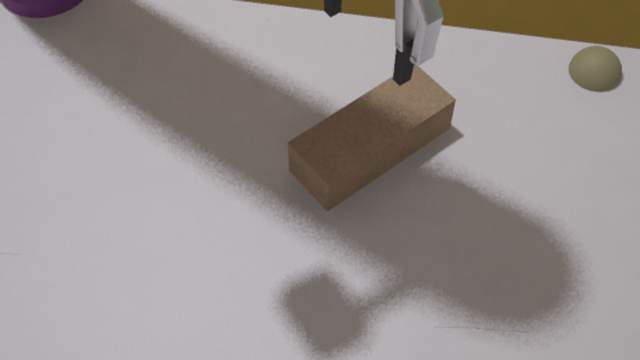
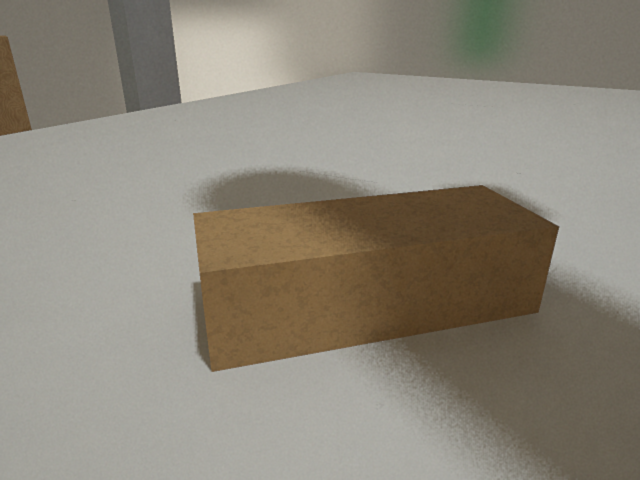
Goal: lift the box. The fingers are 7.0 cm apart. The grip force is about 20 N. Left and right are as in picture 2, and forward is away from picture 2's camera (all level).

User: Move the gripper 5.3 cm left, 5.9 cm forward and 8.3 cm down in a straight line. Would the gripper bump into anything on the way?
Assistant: No
